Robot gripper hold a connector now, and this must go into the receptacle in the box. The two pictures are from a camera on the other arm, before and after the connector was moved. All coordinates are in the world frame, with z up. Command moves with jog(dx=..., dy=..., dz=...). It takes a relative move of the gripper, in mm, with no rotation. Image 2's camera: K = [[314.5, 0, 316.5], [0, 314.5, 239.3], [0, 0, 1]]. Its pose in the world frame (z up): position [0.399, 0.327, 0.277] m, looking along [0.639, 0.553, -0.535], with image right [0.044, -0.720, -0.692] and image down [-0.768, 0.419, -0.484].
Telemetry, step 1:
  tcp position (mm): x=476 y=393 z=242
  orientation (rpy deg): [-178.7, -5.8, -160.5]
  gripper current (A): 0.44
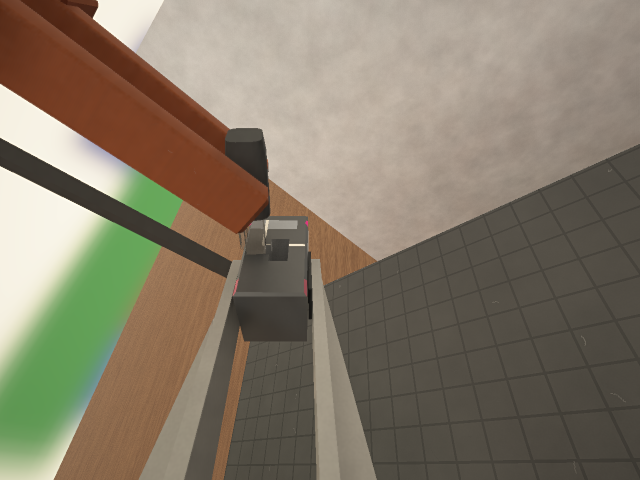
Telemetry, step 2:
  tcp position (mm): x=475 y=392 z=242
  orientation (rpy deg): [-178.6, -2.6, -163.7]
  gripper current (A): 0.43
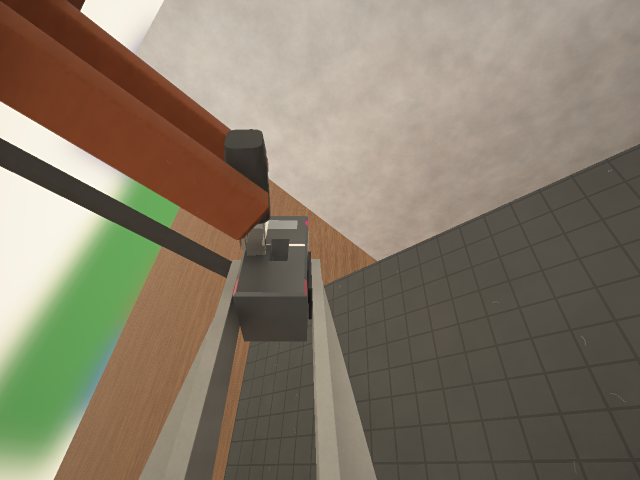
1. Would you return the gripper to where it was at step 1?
jog(dx=1, dy=1, dz=0)

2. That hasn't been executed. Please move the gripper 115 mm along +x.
jog(dx=115, dy=0, dz=0)

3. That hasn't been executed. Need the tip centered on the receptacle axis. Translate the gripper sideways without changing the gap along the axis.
jog(dx=0, dy=-6, dz=-6)
